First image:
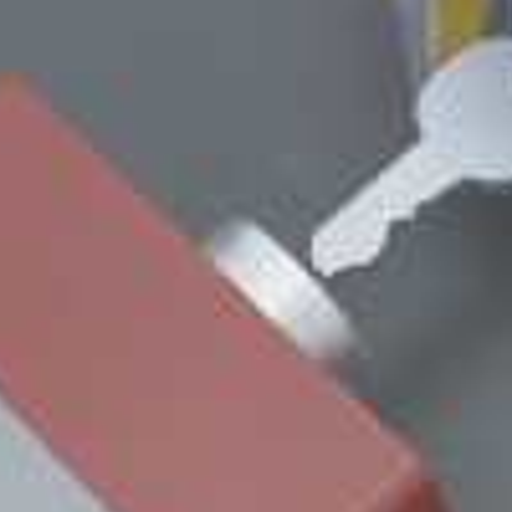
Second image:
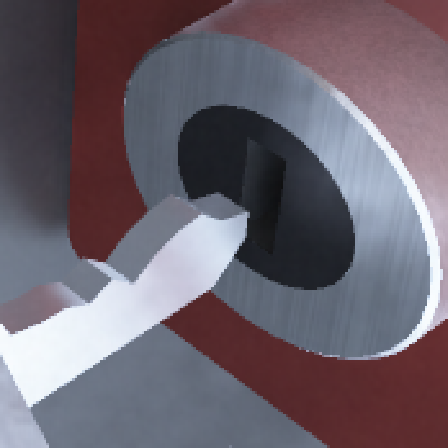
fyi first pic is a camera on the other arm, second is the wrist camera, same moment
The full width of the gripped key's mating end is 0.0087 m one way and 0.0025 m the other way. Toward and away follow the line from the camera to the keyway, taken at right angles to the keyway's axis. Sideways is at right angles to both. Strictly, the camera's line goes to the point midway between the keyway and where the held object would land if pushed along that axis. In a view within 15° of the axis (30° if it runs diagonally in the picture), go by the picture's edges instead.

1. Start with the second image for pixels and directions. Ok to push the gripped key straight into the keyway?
Yes. It's lined up and straight, so push it straight in.

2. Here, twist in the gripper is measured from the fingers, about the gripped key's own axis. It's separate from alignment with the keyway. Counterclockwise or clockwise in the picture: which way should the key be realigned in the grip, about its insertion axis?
clockwise
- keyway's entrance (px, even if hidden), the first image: [302, 289]
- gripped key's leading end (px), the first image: [320, 273]
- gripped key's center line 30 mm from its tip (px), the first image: [481, 131]
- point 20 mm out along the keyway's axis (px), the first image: [412, 192]
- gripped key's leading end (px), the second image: [231, 215]
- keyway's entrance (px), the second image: [261, 196]
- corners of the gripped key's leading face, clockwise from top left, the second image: [218, 192], [248, 211], [245, 238], [215, 219]
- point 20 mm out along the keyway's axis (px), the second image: [63, 322]
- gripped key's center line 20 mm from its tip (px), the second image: [29, 343]
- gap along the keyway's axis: 3.2 mm
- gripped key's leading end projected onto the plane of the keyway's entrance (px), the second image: [261, 196]
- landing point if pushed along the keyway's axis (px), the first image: [303, 289]
